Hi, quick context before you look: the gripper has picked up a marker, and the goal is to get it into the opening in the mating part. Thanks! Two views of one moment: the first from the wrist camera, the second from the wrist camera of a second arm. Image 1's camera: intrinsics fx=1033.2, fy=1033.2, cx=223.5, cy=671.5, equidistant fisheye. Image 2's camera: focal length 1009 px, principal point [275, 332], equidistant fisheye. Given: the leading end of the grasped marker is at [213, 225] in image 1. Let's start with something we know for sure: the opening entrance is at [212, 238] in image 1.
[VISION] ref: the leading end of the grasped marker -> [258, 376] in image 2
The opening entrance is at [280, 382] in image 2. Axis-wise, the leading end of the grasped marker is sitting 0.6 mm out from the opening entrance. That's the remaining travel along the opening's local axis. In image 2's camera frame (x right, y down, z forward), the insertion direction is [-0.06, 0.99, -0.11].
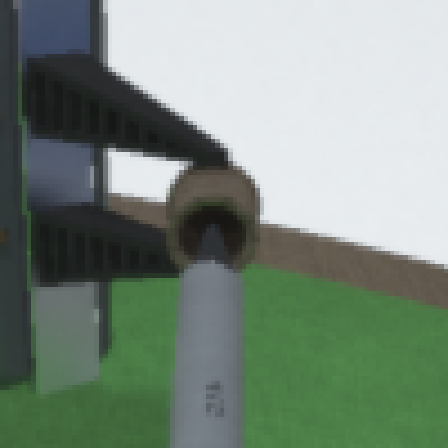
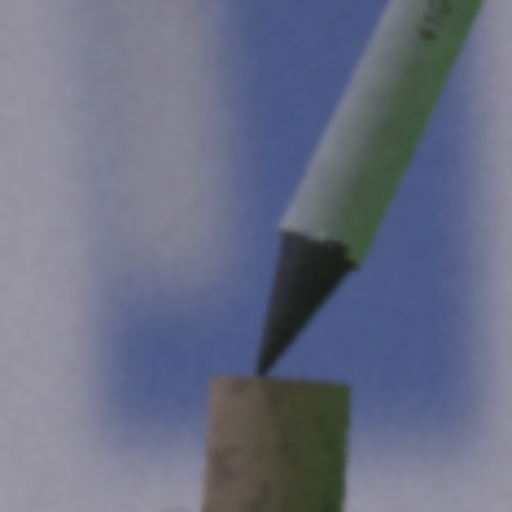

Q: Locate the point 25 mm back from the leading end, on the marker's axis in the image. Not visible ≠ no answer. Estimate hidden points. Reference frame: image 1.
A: [210, 306]

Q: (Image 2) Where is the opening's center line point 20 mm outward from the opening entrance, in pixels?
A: [290, 235]

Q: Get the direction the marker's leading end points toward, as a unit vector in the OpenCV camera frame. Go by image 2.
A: [-0.43, 0.90, -0.10]

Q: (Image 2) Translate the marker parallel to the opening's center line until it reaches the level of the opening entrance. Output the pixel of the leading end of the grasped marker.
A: [258, 380]

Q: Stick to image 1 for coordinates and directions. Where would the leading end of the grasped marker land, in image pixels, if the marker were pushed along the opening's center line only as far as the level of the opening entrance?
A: [213, 224]

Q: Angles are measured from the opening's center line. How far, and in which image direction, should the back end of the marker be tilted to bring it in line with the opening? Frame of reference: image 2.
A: 21.7° to the left

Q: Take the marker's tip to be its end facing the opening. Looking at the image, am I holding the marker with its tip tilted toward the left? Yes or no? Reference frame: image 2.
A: Yes

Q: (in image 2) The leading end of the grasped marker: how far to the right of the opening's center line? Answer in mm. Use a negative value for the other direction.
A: -3.0

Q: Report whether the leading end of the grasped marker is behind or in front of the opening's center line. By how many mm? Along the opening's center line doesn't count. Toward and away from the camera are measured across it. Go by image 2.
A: 0.1 mm behind
